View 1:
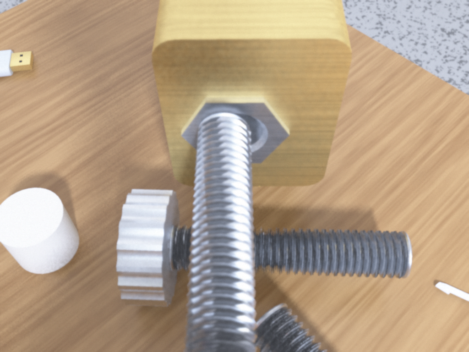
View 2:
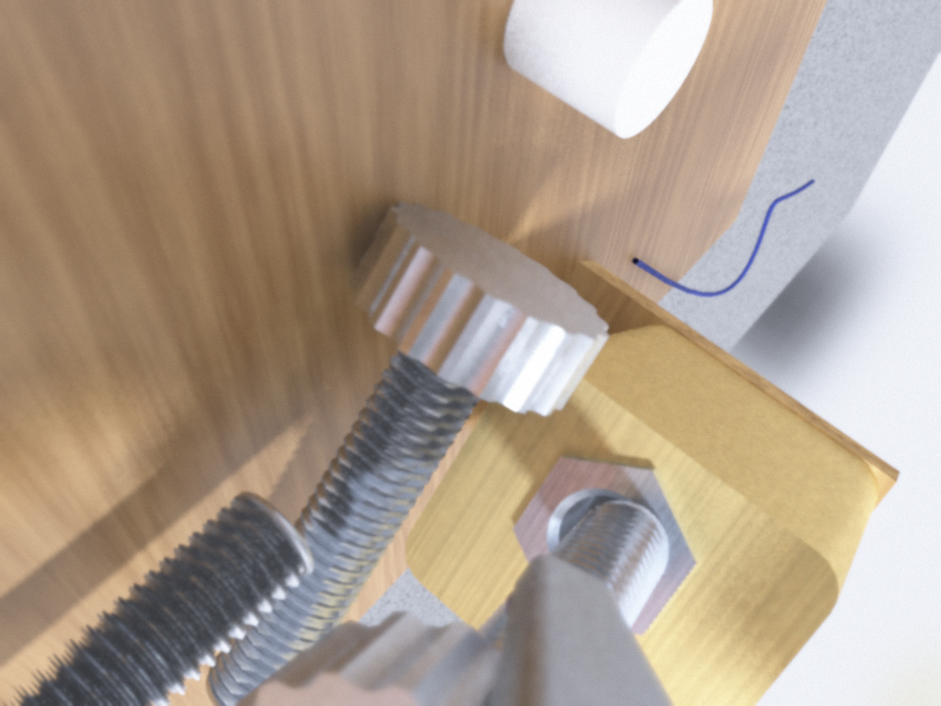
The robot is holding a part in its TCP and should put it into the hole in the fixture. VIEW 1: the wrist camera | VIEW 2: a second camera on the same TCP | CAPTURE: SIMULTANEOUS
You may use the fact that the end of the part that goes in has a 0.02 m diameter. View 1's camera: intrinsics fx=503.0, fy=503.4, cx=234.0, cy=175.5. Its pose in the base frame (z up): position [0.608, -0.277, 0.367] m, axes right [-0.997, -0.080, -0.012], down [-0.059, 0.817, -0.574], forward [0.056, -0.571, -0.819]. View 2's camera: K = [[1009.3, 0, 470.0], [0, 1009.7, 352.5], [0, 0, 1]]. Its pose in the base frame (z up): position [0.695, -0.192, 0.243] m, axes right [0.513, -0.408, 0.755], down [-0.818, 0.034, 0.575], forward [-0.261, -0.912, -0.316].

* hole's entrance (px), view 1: (235, 135)
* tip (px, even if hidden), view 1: (224, 130)
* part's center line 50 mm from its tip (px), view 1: (222, 245)
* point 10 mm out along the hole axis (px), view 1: (235, 156)
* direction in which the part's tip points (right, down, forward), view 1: [0.00, -0.77, 0.64]
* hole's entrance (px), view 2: (600, 545)
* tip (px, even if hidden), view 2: (623, 543)
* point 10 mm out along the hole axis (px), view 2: (584, 558)
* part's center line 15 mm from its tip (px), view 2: (605, 568)
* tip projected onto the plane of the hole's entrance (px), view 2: (625, 542)
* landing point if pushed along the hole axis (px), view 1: (224, 128)
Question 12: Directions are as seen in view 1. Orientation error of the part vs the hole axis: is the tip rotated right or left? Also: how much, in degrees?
0°
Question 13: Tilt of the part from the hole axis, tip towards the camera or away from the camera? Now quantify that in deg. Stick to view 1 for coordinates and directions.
away, 5°
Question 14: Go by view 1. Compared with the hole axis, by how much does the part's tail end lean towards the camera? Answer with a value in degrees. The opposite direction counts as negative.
5
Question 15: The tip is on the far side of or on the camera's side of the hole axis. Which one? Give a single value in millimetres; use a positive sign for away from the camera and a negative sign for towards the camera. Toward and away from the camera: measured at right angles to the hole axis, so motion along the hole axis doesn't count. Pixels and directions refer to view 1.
-3.7
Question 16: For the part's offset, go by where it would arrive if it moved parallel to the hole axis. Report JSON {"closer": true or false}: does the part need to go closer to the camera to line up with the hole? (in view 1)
{"closer": false}
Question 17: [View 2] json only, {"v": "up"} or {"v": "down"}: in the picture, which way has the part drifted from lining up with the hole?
{"v": "up"}
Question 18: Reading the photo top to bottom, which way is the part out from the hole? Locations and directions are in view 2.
Toward the top
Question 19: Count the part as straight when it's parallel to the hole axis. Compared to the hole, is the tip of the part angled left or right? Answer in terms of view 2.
Left.
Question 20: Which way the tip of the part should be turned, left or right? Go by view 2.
It should be turned to the right.
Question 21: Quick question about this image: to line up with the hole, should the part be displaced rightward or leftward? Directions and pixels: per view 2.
It should be displaced leftward.
